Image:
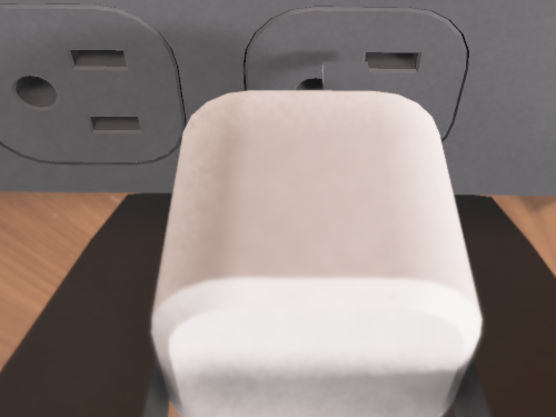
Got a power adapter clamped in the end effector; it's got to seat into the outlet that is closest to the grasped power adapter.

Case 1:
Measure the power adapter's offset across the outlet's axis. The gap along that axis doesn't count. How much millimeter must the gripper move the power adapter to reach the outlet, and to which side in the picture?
6.9 mm to the right
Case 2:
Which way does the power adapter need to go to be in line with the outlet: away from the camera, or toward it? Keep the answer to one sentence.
It needs to go away from the camera.
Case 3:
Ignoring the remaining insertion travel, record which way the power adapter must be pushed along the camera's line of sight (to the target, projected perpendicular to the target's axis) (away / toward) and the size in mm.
Away, 3.1 mm
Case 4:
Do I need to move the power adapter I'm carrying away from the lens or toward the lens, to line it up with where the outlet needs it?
I need to move it away from the lens.
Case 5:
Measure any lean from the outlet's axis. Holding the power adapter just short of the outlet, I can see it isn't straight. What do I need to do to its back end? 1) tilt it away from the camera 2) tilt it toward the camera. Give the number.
1
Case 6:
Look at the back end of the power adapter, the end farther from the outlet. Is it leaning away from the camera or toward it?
Toward it
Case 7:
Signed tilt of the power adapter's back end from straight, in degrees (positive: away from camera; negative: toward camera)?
-2.5°
